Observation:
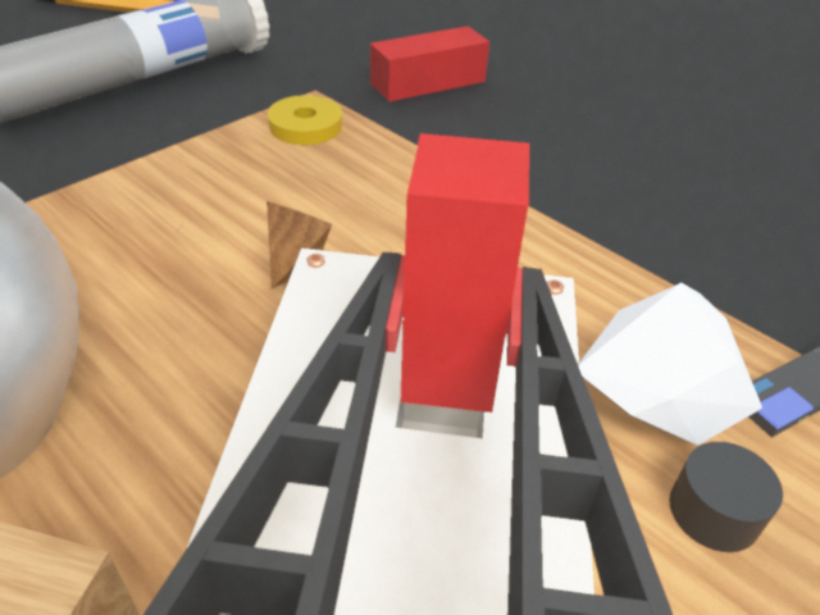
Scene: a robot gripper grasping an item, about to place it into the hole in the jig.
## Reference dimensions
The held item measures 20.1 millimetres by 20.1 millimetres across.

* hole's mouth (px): [442, 399]
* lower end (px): [450, 373]
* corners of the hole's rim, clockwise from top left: [406, 363], [487, 372], [482, 438], [394, 427]
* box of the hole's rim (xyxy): [394, 363, 487, 438]
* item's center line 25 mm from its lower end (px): [458, 290]
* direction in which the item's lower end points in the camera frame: [-0.03, 0.73, 0.68]
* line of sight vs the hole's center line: 40°
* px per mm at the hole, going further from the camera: 3.2
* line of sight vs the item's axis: 42°
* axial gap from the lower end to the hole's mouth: 11.6 mm
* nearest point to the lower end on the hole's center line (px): [446, 366]
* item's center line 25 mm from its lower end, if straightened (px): [459, 290]

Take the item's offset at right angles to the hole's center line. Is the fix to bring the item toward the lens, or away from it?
Away from the lens, 1.9 mm.

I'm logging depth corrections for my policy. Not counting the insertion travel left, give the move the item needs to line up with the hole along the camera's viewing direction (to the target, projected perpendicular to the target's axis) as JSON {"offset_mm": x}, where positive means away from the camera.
{"offset_mm": 1.9}

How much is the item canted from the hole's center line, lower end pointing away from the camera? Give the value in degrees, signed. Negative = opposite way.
0

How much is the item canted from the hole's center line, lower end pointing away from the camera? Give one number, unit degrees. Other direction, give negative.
0

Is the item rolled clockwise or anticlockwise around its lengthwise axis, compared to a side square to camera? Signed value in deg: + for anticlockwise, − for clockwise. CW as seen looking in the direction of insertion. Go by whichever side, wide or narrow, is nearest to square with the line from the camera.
0

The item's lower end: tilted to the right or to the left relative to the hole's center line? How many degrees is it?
1° right

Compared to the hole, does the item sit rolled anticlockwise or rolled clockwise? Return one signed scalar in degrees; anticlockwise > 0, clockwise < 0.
0

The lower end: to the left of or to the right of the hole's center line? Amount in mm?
1.0 mm right
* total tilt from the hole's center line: 1°
